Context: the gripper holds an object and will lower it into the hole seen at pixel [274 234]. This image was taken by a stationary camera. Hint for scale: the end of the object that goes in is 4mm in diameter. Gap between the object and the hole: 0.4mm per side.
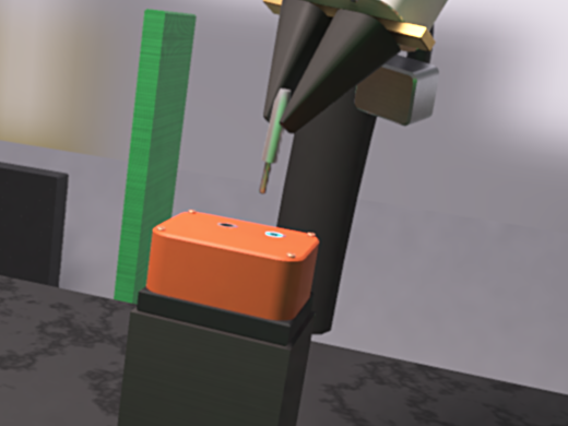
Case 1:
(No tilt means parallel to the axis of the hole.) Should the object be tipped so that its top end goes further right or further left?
left

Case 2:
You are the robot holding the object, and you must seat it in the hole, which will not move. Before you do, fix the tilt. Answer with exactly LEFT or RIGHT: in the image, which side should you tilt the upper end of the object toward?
LEFT

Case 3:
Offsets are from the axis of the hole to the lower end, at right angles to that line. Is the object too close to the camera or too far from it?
Too far

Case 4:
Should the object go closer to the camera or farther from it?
Closer
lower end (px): x=261, y=193
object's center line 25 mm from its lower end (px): x=272, y=148
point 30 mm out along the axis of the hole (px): x=283, y=177
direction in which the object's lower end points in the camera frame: [-0.17, 0.93, 0.33]
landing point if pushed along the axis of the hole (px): x=257, y=222
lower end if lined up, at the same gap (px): x=278, y=203
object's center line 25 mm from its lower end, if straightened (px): x=268, y=147
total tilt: 5°
